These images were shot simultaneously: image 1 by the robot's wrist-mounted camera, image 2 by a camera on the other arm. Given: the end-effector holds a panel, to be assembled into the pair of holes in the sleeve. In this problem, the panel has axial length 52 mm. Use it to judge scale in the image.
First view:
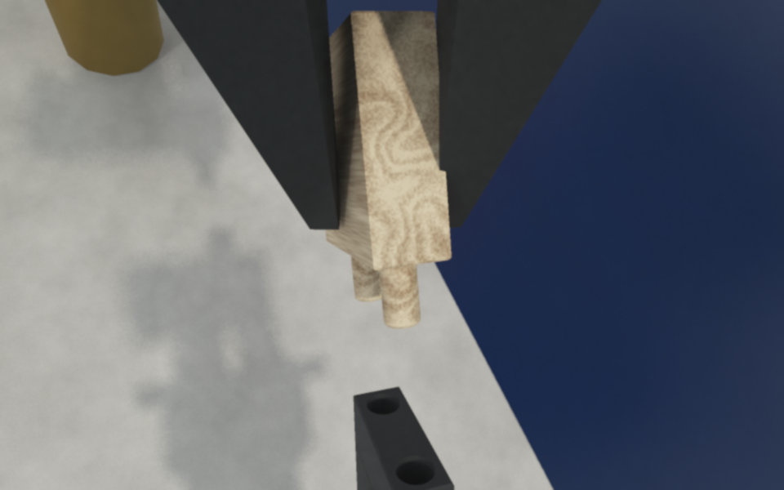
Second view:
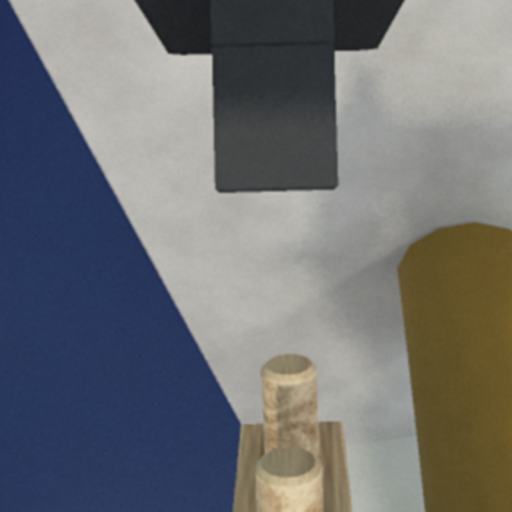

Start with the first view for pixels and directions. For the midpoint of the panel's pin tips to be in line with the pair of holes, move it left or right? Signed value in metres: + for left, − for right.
-0.0023
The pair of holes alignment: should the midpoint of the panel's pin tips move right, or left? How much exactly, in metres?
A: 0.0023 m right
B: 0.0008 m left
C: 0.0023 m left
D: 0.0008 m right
A
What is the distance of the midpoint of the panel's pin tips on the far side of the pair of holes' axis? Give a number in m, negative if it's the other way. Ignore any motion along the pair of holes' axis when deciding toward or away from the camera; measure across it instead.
0.0052
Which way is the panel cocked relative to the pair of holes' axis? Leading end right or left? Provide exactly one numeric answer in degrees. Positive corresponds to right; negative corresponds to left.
4
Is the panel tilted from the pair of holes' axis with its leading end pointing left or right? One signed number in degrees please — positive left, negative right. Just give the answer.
-4
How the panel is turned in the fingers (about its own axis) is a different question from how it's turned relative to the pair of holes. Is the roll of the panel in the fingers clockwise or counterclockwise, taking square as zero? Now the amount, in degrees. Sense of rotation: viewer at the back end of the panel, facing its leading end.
Counterclockwise, 17°
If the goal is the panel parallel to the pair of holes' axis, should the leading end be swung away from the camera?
Yes
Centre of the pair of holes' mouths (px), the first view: (397,434)
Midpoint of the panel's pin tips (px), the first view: (385,310)
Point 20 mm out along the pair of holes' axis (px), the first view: (397,349)
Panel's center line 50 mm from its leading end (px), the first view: (362,50)
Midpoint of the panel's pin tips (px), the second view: (288,408)
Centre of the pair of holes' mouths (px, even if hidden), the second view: (276,178)
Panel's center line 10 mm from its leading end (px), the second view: (291,490)
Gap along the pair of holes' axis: 0.0259 m
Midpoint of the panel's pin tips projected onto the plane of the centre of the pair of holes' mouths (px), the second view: (282,175)
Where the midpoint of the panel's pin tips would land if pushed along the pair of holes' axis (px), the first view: (386,418)
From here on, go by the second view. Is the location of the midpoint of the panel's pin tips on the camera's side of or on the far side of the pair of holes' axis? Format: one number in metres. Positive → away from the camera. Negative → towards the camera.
0.0056
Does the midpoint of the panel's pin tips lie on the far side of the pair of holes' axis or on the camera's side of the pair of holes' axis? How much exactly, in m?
Far side, 0.0056 m
